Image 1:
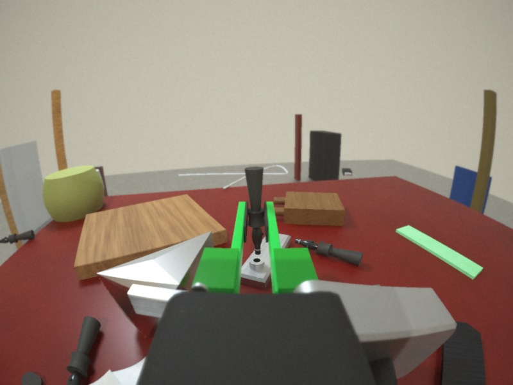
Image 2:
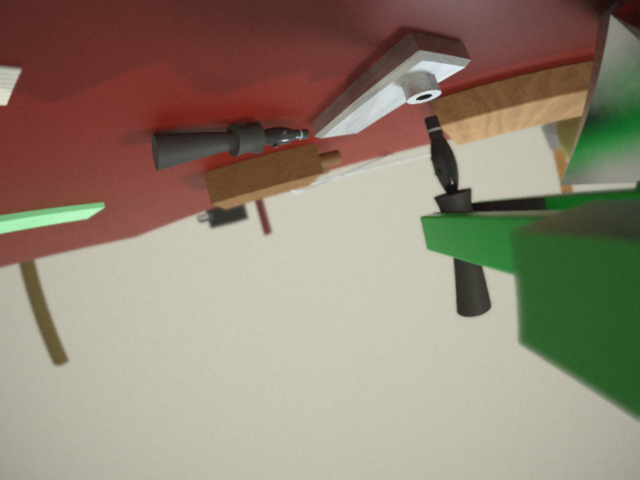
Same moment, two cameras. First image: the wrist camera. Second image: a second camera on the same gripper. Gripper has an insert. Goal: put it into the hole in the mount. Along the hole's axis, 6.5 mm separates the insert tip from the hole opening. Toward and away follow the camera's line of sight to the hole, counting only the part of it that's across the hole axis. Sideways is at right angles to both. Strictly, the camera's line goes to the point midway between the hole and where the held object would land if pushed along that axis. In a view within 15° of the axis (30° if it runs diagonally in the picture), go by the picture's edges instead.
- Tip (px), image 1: [257, 253]
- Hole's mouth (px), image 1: [256, 260]
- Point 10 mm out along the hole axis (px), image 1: [256, 248]
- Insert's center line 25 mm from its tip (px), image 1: [256, 220]
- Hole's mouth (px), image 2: [424, 97]
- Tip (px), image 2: [430, 117]
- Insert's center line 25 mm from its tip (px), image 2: [454, 202]
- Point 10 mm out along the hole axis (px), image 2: [435, 129]
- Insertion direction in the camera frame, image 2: [-0.27, -0.96, -0.08]
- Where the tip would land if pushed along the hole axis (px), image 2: [422, 96]
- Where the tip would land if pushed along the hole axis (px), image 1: [258, 261]

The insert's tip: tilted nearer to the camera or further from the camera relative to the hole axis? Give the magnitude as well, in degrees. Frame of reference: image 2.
2.7° nearer

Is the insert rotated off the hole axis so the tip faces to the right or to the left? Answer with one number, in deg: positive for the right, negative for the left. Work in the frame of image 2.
-0.3

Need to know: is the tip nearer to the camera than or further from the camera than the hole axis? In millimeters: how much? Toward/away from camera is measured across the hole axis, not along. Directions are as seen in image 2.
1 mm nearer
